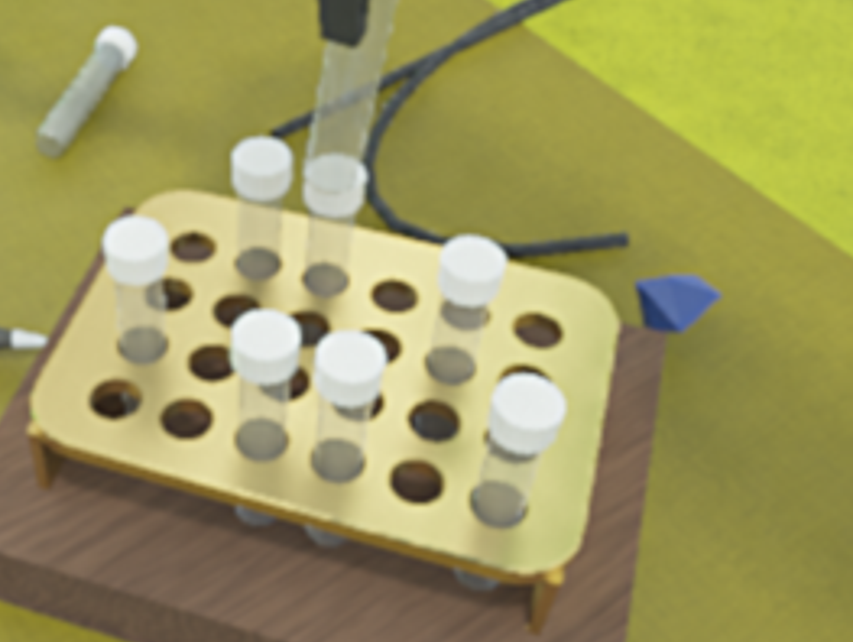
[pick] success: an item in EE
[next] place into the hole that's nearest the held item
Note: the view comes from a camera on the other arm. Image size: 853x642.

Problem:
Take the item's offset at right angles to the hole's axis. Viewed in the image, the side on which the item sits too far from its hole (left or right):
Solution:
Right
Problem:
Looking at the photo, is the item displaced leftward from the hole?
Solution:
No
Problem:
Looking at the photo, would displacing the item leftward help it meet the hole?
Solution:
Yes
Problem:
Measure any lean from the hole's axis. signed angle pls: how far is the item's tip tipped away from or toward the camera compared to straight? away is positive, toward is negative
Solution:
+7°
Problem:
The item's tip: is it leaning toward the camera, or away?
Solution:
away
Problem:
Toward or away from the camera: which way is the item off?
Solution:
Toward the camera
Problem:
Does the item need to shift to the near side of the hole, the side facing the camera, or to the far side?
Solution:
far
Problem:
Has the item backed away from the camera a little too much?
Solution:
No
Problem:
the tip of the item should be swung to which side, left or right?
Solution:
right
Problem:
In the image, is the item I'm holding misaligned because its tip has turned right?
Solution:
No
